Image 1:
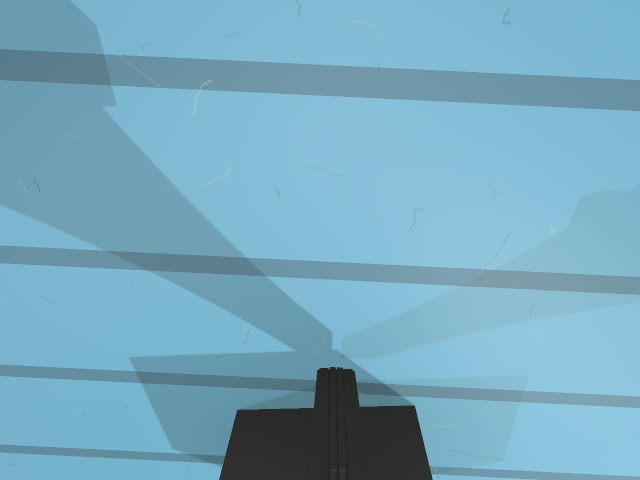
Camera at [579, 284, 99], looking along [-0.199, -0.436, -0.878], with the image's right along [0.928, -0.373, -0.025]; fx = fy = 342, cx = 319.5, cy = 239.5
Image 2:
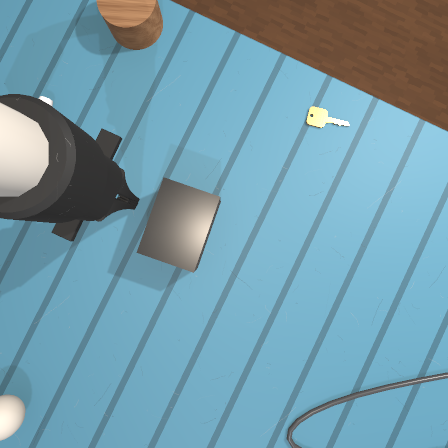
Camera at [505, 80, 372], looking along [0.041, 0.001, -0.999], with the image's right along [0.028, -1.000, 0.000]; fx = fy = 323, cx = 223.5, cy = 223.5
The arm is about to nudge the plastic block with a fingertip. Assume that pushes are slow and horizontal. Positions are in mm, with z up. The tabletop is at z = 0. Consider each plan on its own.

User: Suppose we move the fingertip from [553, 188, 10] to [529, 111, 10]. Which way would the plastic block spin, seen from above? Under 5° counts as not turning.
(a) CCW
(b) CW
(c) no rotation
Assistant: b

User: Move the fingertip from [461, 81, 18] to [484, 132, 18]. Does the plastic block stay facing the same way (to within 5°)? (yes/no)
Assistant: no

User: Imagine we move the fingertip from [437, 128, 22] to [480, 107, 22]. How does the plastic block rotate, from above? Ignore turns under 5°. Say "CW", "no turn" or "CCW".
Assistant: CCW

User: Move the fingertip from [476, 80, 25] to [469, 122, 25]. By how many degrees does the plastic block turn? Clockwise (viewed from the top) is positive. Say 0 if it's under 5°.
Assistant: 19

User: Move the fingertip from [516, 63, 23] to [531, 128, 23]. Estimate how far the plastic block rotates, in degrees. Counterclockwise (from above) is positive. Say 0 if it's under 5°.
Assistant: 24

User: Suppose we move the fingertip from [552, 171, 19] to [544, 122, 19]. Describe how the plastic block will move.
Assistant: It slides, and turns clockwise by about 30° (seen from above).

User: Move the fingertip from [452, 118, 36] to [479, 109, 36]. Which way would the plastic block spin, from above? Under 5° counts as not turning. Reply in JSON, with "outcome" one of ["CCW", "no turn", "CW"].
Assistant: {"outcome": "CCW"}

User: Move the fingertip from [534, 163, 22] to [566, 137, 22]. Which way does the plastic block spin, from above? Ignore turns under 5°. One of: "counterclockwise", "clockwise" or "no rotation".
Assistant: clockwise

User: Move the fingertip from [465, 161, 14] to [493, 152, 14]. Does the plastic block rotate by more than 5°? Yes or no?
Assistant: Yes
